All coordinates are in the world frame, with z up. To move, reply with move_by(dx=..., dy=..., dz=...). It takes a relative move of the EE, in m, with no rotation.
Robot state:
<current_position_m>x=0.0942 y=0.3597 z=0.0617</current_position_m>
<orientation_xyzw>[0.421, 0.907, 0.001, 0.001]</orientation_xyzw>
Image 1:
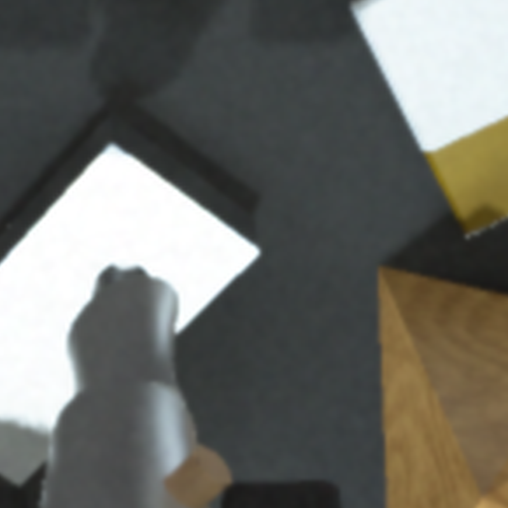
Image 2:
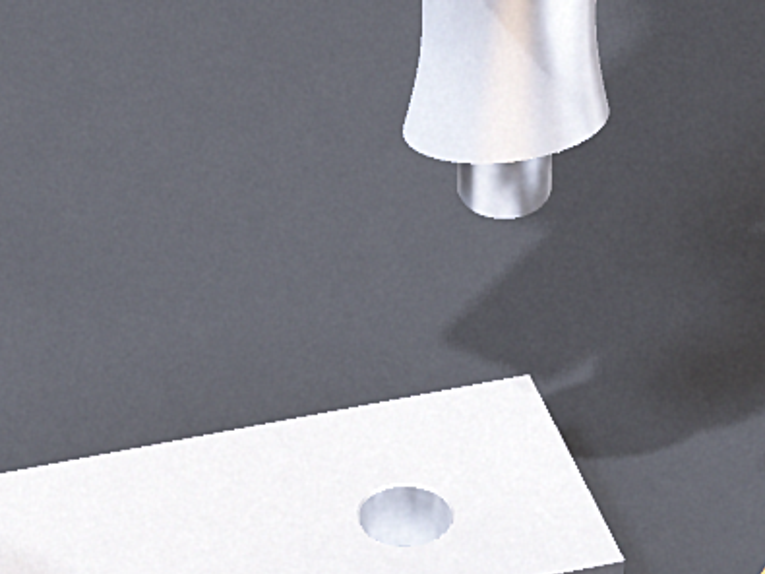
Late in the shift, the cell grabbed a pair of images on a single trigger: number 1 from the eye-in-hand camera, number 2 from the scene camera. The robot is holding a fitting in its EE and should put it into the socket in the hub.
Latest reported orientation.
[0.421, 0.907, 0.001, 0.001]

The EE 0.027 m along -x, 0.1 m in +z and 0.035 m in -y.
move_by(dx=-0.0270, dy=-0.0350, dz=0.1000)
